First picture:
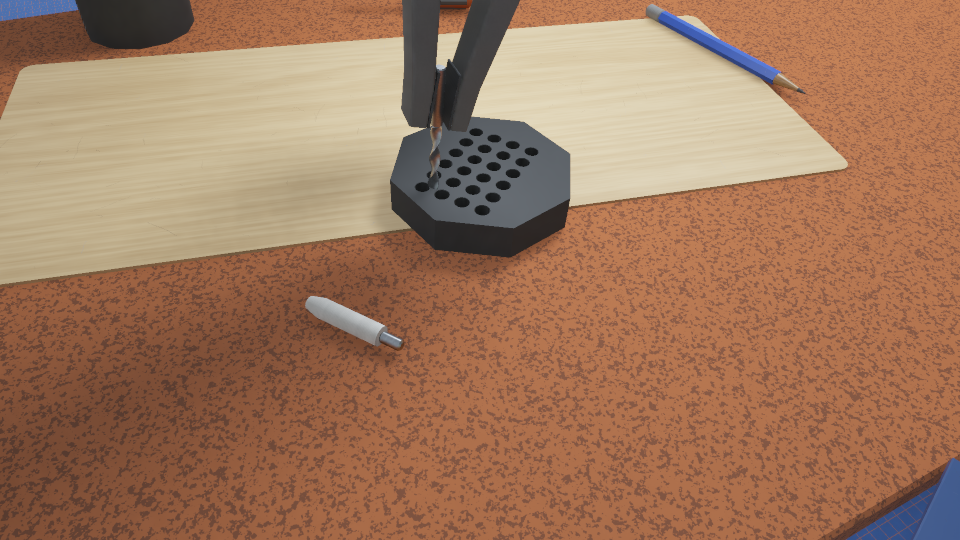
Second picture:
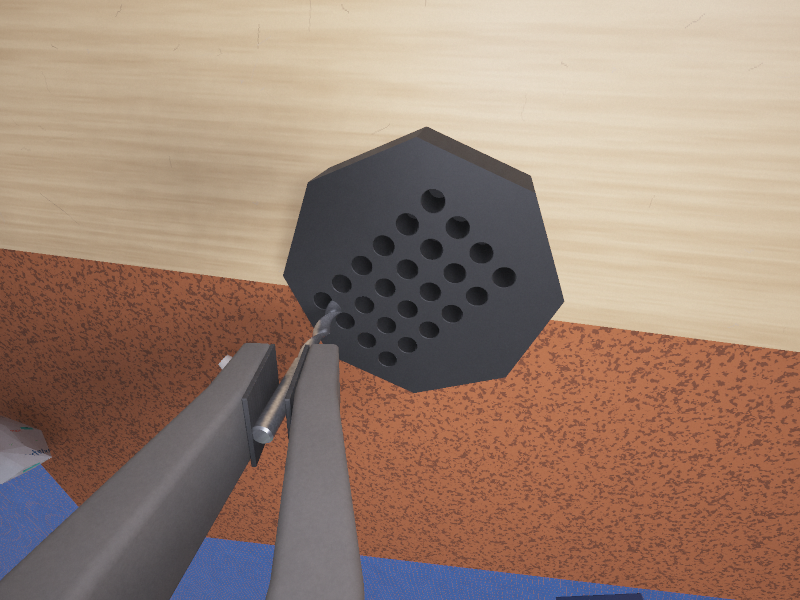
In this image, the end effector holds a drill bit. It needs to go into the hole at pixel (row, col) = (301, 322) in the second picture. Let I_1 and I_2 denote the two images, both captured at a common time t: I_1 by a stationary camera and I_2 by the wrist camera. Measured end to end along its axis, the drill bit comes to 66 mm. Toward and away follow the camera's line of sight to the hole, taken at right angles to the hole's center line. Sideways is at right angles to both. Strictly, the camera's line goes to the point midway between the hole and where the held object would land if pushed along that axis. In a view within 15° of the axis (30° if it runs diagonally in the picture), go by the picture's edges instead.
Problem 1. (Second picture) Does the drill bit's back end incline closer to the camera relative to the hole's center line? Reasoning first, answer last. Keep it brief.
Leading end at [336, 306]
50 mm back along its center line: [286, 392]
If it were straight, that would be at [277, 397]
The difference has a component of 8.4 px closer to the camera
At about 2.33 px/mm, that's 8.4 / 2.33 = 3.6 mm
Its back end leans asin(3.6 / 50) = 4° that way, so its leading end points farther from the camera
So: Yes

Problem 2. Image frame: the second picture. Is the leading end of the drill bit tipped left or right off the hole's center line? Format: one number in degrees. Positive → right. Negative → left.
-1
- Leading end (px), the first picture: [433, 187]
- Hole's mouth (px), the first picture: [422, 186]
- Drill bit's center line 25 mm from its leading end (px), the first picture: [435, 145]
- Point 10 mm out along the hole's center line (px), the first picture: [422, 171]
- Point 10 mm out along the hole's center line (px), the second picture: [313, 314]
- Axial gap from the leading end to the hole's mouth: 0.3 mm
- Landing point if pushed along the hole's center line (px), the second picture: [336, 305]
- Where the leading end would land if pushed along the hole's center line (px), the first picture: [433, 187]

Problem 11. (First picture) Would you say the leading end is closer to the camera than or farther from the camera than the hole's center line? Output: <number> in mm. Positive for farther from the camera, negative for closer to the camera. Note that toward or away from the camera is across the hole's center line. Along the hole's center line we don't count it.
-0.4

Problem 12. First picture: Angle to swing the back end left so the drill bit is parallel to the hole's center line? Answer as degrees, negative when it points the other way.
3

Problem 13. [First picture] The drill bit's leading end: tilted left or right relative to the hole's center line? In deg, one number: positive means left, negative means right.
3
